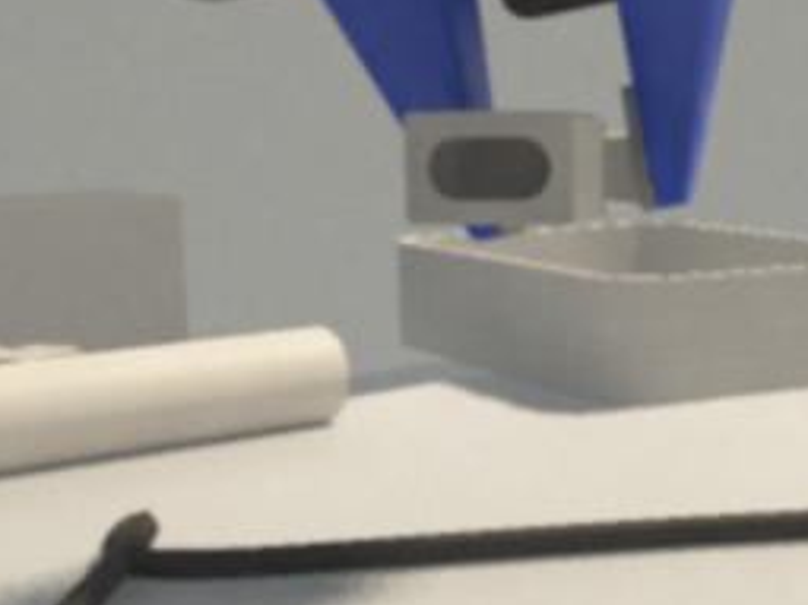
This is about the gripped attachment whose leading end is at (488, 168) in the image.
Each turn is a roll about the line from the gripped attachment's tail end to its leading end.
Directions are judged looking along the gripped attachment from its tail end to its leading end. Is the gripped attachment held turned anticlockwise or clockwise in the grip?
anticlockwise
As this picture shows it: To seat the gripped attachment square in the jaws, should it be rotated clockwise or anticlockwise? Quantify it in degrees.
anticlockwise, 10°
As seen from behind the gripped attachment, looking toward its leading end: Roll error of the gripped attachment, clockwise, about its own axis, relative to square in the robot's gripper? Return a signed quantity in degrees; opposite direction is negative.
-10
